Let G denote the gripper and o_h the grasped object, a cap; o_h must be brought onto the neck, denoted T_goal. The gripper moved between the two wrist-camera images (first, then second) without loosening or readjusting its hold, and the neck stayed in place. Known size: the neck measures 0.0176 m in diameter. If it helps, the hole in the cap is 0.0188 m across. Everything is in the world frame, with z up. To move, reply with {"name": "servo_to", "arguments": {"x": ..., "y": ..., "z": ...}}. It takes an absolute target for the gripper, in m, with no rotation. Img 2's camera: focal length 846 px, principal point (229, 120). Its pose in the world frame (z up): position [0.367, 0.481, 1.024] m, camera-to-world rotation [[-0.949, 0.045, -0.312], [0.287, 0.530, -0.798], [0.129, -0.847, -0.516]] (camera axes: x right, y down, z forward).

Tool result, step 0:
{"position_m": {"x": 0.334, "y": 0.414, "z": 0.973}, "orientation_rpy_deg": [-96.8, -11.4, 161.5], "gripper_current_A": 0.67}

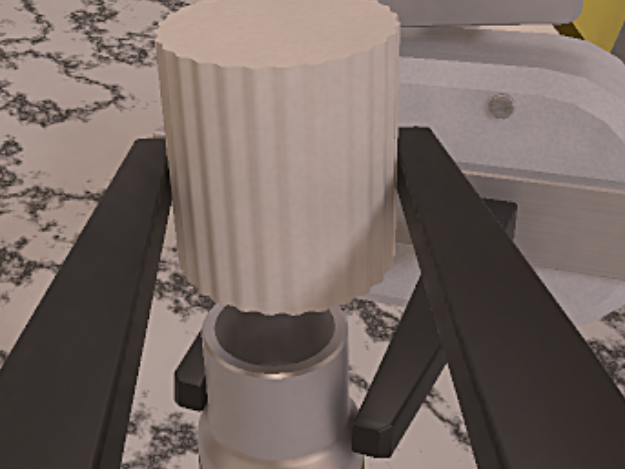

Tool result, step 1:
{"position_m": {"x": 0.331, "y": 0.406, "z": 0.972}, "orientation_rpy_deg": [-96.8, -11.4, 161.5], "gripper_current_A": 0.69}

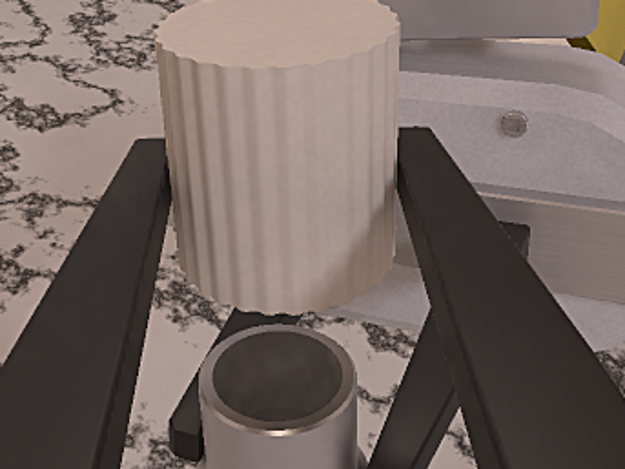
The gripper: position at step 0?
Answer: {"x": 0.334, "y": 0.414, "z": 0.973}
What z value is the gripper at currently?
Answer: 0.972
